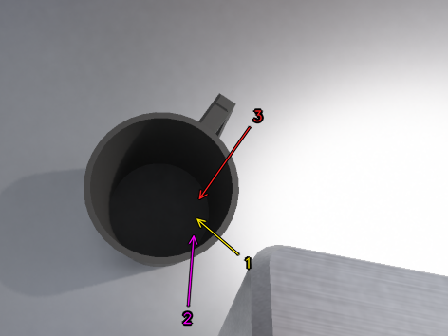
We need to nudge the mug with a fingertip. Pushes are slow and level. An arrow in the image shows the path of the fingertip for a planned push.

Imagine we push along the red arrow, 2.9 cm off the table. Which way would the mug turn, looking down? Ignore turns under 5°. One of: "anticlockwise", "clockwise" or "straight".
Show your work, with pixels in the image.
The push goes from (249, 127) to (199, 198).
In the image, it goes mostly down.
The center of mass is at (165, 195). Projected to the push's height, it's at (164, 199).
The push's line passes right of the center of mass.
Pushing down, right of the center of mass, turns it clockwise.
Answer: clockwise
